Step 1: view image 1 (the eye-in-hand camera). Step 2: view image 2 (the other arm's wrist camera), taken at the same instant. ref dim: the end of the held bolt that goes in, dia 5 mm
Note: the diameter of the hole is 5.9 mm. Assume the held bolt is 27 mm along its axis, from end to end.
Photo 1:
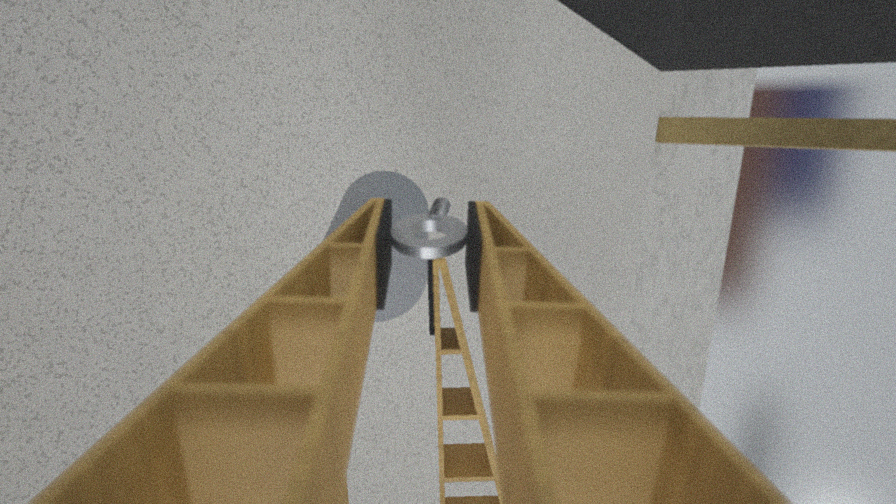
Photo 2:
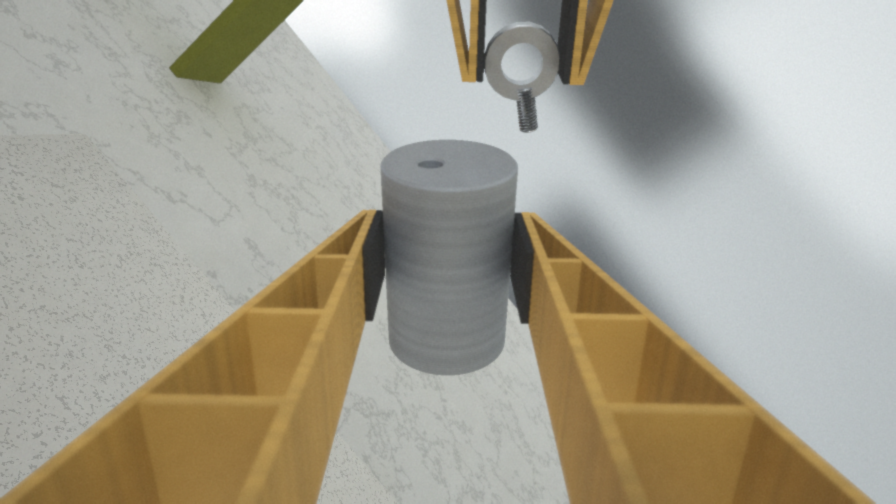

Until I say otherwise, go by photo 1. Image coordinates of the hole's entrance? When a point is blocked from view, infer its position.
(355, 278)

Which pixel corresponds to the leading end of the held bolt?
(442, 205)

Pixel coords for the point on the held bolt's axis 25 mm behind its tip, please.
(422, 250)

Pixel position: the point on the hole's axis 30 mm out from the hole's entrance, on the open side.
(339, 334)

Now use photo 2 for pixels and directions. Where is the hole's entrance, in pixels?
(430, 162)

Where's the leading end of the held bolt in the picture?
(528, 128)

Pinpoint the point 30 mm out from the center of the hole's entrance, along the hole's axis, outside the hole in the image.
(430, 23)

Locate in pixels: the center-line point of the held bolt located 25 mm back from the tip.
(518, 30)

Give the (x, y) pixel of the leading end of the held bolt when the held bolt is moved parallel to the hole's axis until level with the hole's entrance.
(528, 134)

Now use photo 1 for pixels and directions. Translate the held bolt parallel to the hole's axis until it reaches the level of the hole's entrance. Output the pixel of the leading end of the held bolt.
(442, 203)

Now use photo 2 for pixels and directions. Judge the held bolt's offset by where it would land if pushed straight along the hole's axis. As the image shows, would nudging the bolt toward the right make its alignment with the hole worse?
Yes

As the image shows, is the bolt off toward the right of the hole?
Yes

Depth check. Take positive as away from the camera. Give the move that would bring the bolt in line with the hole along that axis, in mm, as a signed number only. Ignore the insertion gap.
-23.0

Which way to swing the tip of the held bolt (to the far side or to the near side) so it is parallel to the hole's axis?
near side

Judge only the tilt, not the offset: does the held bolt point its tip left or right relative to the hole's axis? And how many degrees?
right, 11 degrees
